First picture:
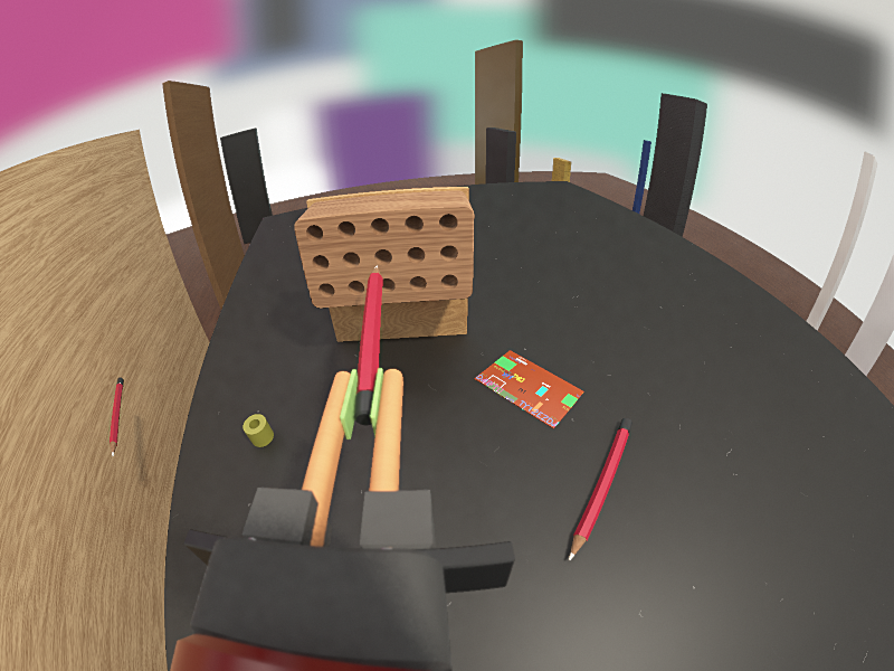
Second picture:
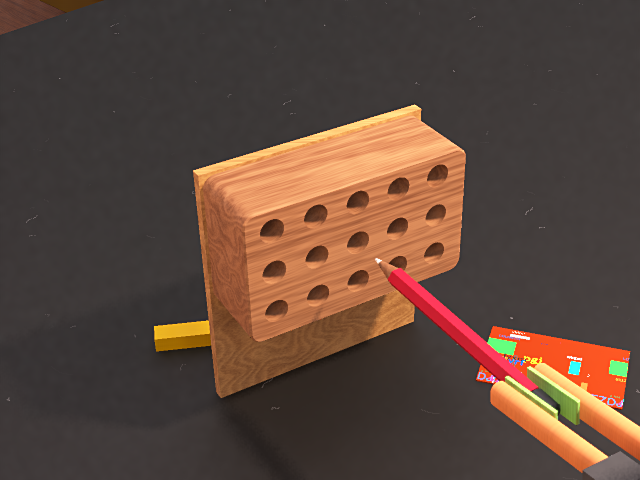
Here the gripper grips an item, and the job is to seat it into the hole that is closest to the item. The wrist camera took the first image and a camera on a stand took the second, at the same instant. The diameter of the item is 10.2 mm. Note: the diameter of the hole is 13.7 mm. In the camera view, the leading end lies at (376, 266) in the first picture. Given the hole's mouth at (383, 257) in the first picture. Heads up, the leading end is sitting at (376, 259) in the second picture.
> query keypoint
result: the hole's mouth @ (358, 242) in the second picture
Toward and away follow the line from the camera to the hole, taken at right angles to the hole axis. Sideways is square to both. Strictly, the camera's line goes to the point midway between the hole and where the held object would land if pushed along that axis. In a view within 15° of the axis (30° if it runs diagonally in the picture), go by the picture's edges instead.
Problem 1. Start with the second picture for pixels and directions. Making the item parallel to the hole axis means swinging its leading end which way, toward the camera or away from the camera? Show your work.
If it were straight, the item would be seen about 47° from end-on
It's seen about 50° from end-on
Its tail end leans 50 - 47 = 3° away from the camera, so its leading end points toward the camera
Answer: away

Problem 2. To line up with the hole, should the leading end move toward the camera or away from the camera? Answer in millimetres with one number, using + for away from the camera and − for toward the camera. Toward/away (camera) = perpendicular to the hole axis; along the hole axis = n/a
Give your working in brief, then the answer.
The second picture: leading end at (376, 259), hole at (358, 242)
The first picture: leading end at (376, 266), hole at (383, 257)
Let g be the gap along the axis, d the offset away from the second picture's camera, and s the offset downward in the second picture
s ≈ 0.1 mm
In the second picture it looks 12.5 mm out along the axis: 0.71 g + 0.7 d = 12.5
In the first picture it looks -3.3 mm across the axis (right is positive): 0.81 d - 0.58 s = -3.3
Solving: g = 21.6 mm, d = -4.0 mm
Answer: 4.0
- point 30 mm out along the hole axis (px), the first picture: (379, 275)
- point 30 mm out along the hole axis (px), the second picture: (389, 270)
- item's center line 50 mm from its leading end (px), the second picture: (436, 312)
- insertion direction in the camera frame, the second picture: [-0.50, -0.47, 0.72]
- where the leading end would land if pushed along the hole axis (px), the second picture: (354, 239)
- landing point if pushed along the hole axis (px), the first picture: (379, 253)
